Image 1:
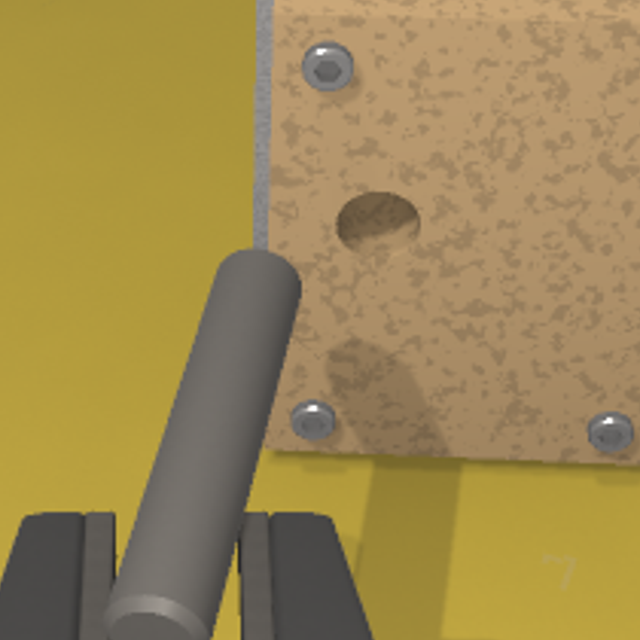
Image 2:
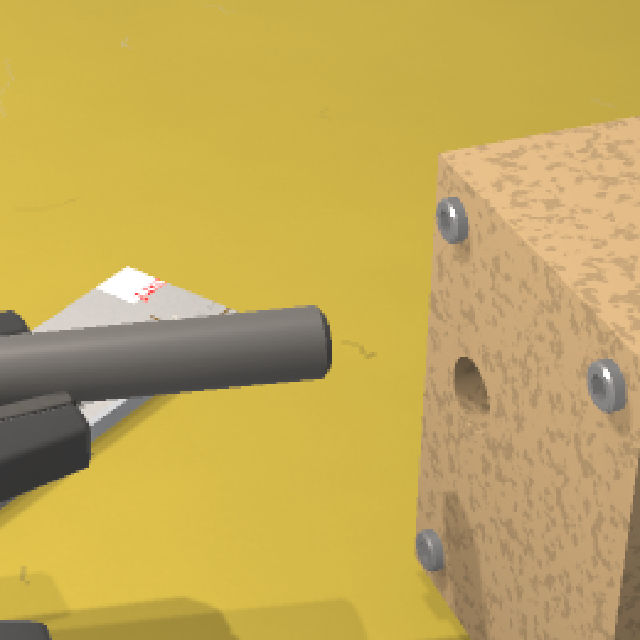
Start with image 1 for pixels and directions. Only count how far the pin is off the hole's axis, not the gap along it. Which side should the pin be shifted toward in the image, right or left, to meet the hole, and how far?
Right, 11.9 mm
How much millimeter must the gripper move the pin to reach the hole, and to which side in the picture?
11.9 mm to the right
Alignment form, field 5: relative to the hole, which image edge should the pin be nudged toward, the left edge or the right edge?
Right edge
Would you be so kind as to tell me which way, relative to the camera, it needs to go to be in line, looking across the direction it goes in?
Away from the camera
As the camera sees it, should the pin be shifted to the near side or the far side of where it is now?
the far side
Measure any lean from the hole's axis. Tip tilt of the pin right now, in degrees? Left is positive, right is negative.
-8°
